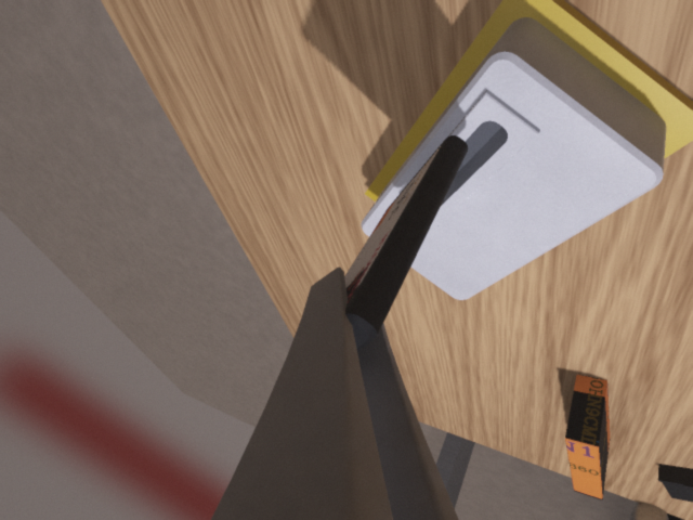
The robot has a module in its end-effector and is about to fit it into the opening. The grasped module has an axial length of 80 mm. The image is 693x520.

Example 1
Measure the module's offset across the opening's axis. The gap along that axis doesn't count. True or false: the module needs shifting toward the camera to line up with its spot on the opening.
True
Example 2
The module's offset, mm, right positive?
-8.5 mm
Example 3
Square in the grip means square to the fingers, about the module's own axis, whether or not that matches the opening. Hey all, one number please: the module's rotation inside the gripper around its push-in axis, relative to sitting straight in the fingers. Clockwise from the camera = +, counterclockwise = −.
-21°
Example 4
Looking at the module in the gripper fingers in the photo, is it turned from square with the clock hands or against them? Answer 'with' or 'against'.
against
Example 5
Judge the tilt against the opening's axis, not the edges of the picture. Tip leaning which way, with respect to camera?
Away from the camera.
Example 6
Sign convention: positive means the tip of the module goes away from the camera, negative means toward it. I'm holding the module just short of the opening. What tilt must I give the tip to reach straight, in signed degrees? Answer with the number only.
-6
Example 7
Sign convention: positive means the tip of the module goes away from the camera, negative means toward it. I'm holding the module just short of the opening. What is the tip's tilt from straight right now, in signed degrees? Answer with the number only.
6
